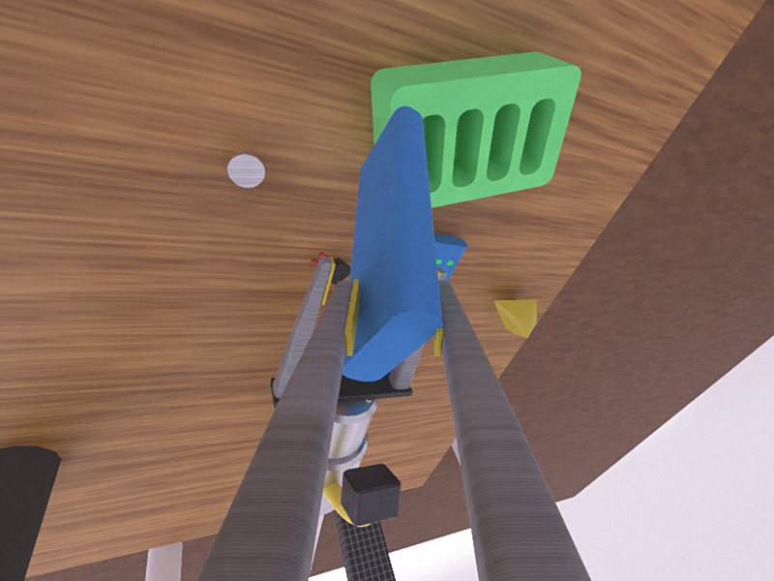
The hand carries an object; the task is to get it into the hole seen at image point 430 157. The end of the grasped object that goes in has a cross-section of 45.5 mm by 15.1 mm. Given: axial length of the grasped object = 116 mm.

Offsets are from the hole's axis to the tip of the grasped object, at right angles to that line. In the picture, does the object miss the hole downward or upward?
It misses upward in the picture.
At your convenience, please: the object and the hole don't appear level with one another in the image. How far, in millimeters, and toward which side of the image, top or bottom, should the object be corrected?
Toward the bottom, 16.2 mm
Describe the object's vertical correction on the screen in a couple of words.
Move it down
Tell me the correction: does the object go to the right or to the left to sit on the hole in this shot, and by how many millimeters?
To the right, 30.4 millimeters
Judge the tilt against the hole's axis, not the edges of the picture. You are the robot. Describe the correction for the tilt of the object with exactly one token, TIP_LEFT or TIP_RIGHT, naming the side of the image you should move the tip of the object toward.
TIP_LEFT
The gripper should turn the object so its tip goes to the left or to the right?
So the tip goes to the left.
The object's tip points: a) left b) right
b
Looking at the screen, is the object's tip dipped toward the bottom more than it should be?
No
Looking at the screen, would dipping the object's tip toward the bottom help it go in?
Yes
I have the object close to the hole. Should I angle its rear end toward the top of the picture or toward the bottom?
Top
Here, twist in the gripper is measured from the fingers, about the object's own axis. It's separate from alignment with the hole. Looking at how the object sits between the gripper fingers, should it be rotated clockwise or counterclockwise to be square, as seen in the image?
Counterclockwise
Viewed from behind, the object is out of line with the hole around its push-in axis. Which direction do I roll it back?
Counterclockwise
